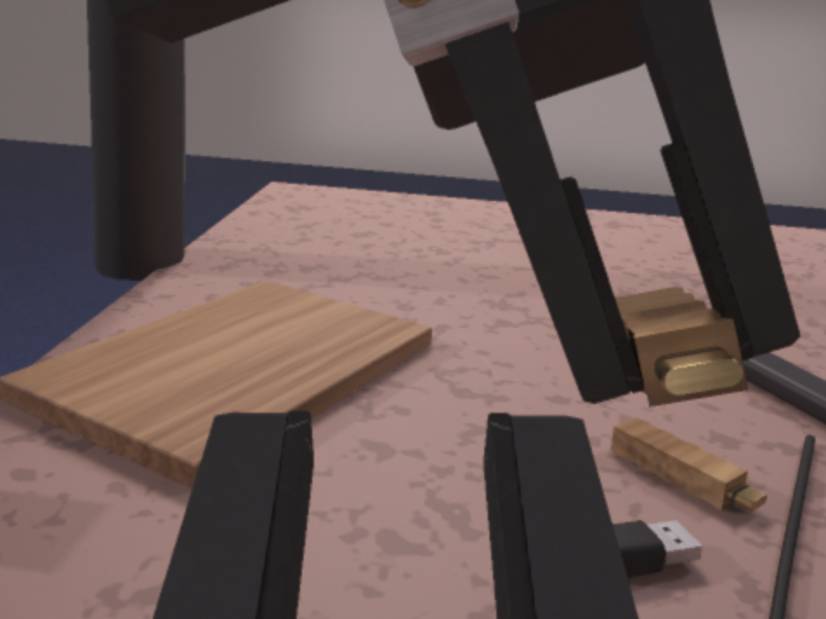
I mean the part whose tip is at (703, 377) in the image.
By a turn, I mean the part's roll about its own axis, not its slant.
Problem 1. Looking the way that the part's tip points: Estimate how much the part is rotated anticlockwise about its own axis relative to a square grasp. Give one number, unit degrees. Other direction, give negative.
6
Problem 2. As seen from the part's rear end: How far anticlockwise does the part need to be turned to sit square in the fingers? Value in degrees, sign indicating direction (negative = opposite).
-6
